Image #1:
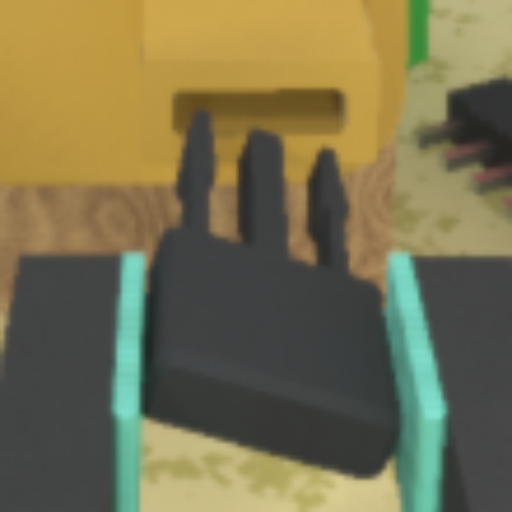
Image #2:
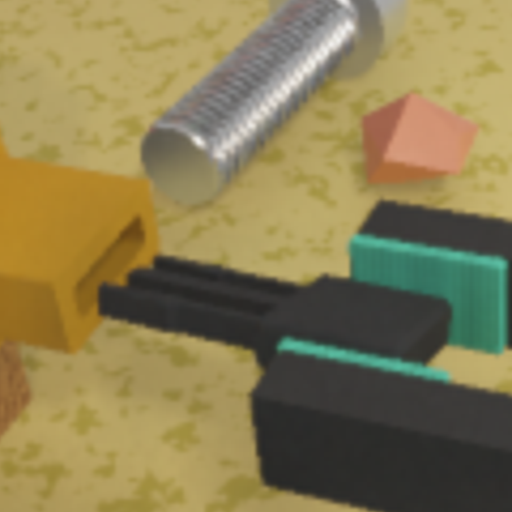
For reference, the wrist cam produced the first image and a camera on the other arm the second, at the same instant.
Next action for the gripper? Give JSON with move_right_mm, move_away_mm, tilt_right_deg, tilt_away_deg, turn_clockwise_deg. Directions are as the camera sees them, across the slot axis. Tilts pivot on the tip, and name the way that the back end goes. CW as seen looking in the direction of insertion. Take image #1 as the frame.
{"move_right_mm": 0.2, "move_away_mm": -2.7, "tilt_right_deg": 1, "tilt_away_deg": 0, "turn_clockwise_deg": -19}
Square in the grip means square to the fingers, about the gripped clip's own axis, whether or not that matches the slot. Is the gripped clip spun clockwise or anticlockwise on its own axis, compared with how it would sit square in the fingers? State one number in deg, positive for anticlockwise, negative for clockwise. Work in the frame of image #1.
-17.7
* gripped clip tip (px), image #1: (259, 146)
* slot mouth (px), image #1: (258, 113)
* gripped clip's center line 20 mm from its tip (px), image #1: (264, 254)
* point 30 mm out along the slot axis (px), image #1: (270, 274)
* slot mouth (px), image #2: (111, 265)
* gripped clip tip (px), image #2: (129, 283)
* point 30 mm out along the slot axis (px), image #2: (310, 303)
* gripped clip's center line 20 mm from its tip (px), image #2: (259, 312)
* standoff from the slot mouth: 2 mm
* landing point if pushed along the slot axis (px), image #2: (114, 280)
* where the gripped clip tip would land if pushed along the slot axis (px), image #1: (259, 135)
